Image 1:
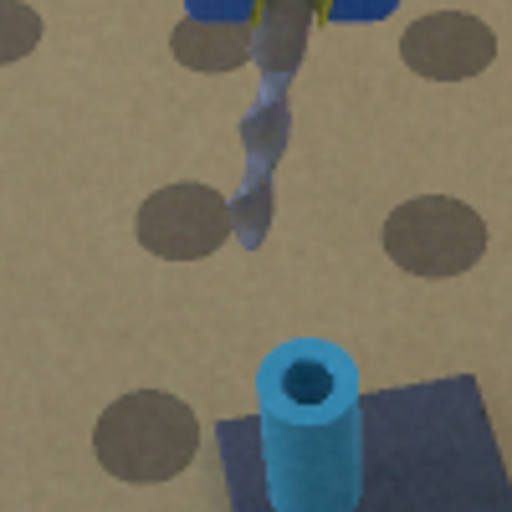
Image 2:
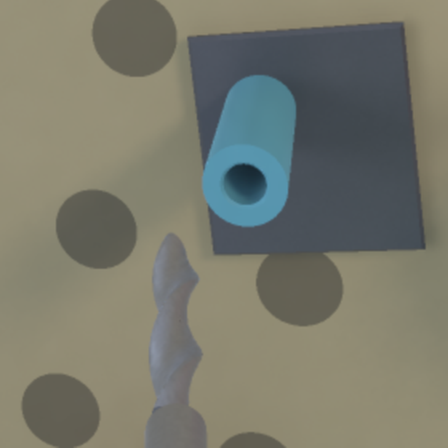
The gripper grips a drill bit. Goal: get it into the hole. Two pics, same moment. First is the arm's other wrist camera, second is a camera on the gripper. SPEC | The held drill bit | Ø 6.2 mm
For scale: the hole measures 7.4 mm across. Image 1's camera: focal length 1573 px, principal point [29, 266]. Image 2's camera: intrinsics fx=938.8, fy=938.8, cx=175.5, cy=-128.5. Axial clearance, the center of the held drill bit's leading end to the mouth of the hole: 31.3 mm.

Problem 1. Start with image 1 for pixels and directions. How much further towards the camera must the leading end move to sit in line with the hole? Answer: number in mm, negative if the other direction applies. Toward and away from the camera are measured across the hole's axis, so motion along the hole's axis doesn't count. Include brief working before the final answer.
Image 1: leading end at [245, 233], hole at [307, 381]
Image 2: leading end at [176, 253], hole at [244, 185]
Let g be the gap along the axis, d the offset away from image 1's camera, and s the offset to the right in image 1
s ≈ -6.6 mm
In image 1 it looks 19.4 mm out along the axis: 0.5 g + 0.87 d + 0.03 s = 19.4
In image 2 it looks 10.8 mm out along the axis: 0.44 g - 0.89 d - 0.15 s = 10.8
Solving: g = 31.4 mm, d = 4.5 mm
Answer: 4.5
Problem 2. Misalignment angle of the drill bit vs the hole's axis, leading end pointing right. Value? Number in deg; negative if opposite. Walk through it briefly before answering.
Leading end at [245, 233]
30 mm back along its center line: [272, 77]
If it were straight, that would be at [228, 81]
The difference has a component of 43.9 px right
At about 8.89 px/mm, that's 43.9 / 8.89 = 4.9 mm
Its tail end leans asin(4.9 / 30) = 9° that way, so its leading end points left
Answer: -9
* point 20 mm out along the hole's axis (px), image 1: [302, 305]
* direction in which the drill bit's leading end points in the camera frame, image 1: [0.01, 0.57, 0.82]
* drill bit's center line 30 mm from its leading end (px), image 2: [176, 402]
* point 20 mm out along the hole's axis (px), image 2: [232, 246]
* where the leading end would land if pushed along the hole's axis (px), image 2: [206, 156]
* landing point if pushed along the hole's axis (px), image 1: [258, 357]
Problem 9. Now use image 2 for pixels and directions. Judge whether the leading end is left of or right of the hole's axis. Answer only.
left
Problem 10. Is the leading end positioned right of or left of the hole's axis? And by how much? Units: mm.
left, 7.4 mm
